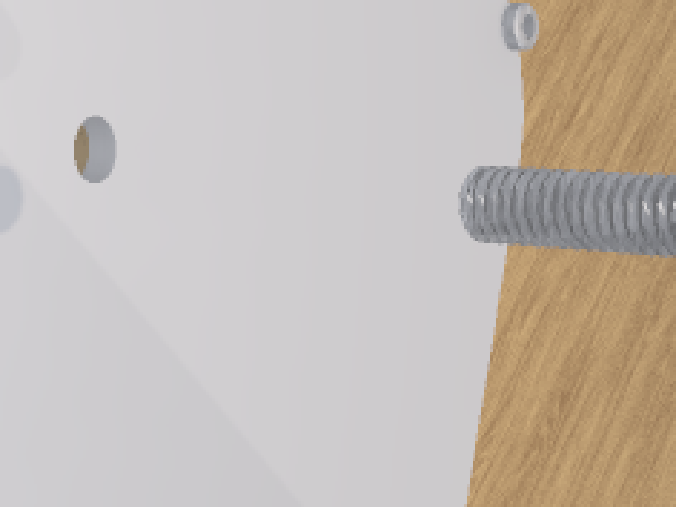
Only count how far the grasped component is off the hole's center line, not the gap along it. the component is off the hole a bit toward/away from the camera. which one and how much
toward, 1.6 mm

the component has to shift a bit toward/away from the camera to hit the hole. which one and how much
away, 1.6 mm

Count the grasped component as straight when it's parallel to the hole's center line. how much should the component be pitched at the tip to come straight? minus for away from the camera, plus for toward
+5.0°

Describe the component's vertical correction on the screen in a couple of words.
Move it up

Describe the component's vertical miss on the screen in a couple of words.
Too far down

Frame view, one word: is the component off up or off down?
down
